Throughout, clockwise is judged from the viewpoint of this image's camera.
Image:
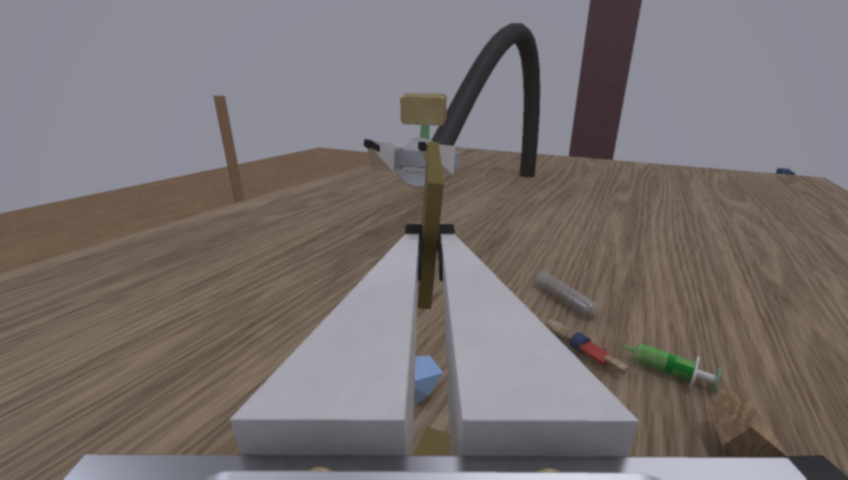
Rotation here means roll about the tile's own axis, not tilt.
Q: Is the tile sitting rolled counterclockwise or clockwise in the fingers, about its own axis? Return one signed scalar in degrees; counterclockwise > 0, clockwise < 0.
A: -5

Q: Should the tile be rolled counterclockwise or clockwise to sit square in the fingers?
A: Counterclockwise
